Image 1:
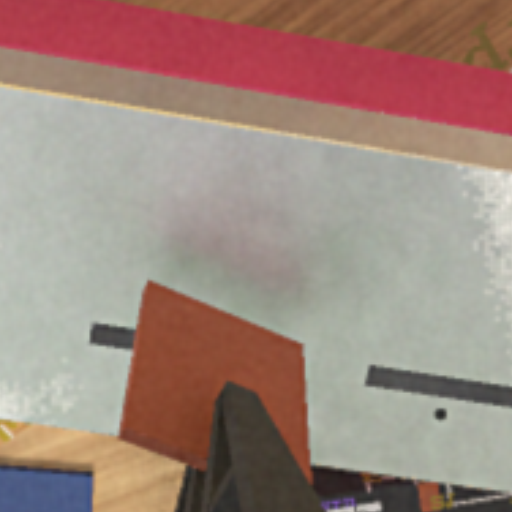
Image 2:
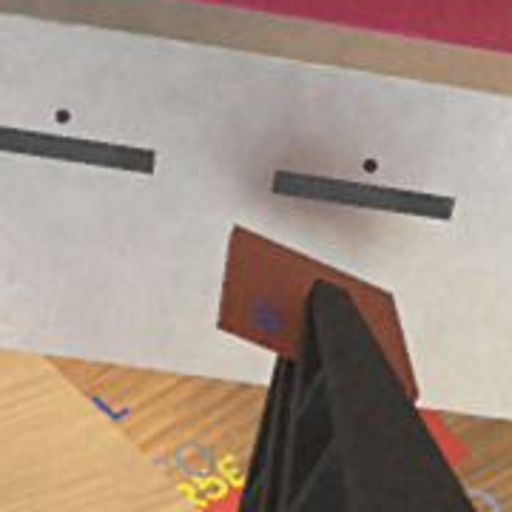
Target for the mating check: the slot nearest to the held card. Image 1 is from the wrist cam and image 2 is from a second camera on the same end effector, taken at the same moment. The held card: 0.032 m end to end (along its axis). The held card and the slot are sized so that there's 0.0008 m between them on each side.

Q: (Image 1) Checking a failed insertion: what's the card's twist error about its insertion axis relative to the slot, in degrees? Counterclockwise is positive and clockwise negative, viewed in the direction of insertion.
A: -16°
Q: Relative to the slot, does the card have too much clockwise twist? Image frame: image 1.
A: Yes.
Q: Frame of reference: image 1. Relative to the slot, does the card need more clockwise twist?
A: No.
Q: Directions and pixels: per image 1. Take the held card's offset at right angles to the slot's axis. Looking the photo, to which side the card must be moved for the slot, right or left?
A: Left
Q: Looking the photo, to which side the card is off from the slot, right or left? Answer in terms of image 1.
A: Right
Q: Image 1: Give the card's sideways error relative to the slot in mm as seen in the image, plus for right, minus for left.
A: +6.8 mm
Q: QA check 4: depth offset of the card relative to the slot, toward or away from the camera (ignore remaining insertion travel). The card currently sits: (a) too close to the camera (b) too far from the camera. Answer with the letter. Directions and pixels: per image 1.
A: a
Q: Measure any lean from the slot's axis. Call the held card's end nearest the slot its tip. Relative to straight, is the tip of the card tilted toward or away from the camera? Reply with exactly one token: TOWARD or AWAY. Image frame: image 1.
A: TOWARD
